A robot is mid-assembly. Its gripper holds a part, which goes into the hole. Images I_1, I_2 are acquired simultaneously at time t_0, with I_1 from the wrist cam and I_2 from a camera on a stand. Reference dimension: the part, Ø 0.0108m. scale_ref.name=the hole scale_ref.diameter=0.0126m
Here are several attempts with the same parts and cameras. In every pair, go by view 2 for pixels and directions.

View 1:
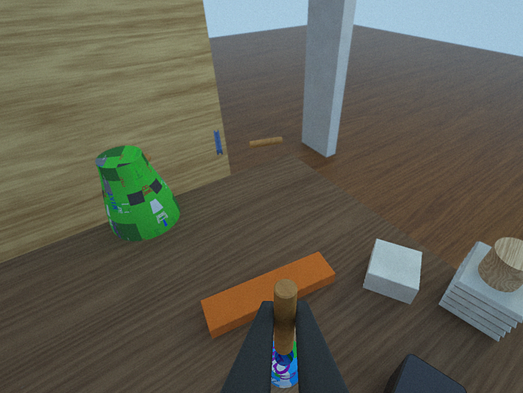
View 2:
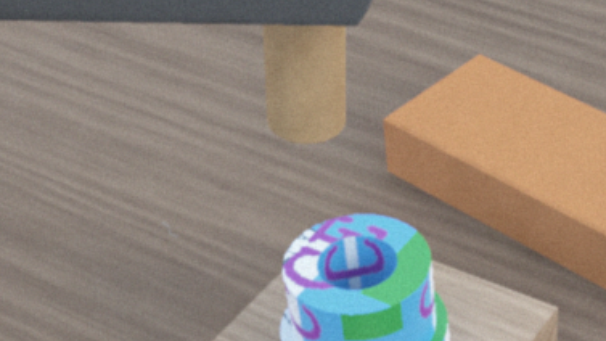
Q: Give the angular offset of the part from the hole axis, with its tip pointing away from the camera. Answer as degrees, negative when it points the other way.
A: 0

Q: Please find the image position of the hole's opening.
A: (357,262)

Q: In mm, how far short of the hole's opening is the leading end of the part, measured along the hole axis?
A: 27 mm

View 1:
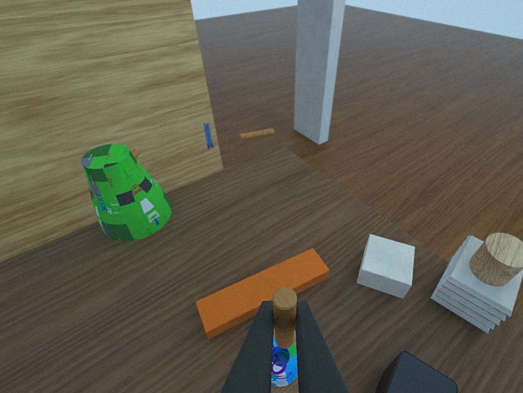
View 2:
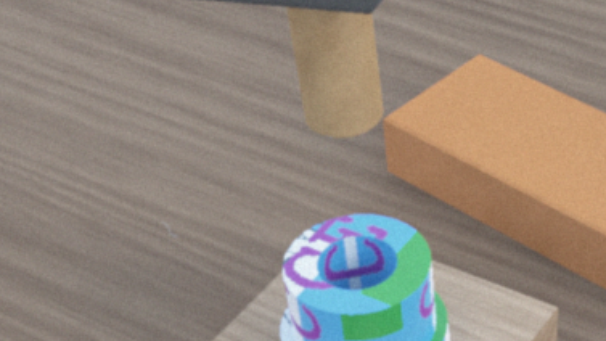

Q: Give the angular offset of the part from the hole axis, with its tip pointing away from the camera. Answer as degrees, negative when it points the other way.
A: 0

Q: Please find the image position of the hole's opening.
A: (357,262)

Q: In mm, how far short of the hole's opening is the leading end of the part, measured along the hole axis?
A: 29 mm
